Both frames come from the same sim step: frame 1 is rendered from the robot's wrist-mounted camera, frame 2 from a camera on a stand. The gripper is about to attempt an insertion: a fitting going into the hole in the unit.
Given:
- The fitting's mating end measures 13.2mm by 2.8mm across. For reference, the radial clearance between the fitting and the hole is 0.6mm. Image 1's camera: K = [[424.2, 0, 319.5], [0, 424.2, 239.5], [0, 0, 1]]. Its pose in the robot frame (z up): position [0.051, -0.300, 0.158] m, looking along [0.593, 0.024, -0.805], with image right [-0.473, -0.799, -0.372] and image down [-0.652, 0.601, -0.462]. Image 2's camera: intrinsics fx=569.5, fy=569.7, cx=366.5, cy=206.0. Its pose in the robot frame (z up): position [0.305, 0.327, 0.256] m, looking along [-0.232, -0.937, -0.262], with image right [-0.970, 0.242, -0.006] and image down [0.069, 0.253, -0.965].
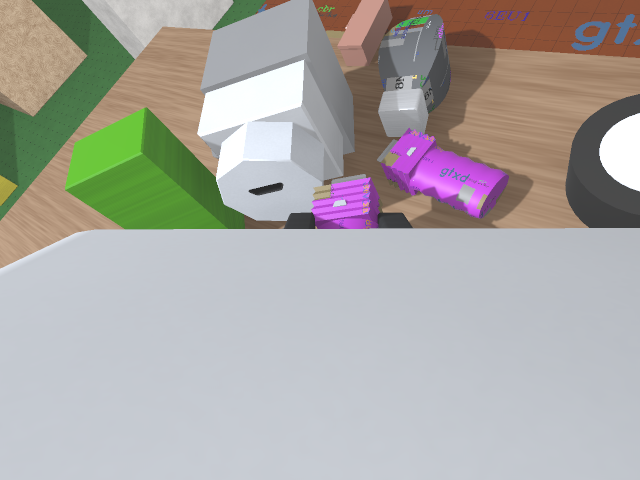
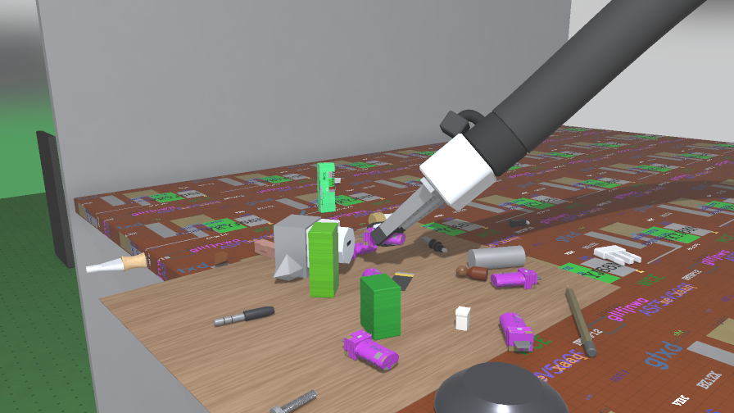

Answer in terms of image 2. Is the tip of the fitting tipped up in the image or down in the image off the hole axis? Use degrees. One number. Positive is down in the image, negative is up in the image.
0
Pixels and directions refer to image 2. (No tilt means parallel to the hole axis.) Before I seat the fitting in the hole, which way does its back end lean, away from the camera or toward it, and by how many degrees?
Toward the camera, by 3 degrees.
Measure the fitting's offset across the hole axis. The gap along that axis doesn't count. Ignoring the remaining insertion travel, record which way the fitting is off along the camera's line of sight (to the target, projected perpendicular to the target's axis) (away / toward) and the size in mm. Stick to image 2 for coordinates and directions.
Away, 32.5 mm
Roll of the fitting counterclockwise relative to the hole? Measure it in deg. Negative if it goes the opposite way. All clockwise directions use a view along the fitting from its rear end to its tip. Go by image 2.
-1
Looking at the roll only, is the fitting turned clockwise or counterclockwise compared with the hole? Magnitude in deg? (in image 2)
1 deg clockwise
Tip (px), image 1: (349, 178)
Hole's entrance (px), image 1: (267, 189)
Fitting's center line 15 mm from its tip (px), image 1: (348, 213)
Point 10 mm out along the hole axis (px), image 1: (265, 210)
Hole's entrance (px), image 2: (348, 243)
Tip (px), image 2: (360, 235)
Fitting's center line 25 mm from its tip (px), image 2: (380, 237)
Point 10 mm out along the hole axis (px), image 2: (357, 244)
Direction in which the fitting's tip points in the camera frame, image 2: [-0.94, -0.07, 0.35]
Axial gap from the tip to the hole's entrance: 3.4 mm
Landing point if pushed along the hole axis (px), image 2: (358, 235)
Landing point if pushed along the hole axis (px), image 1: (349, 171)
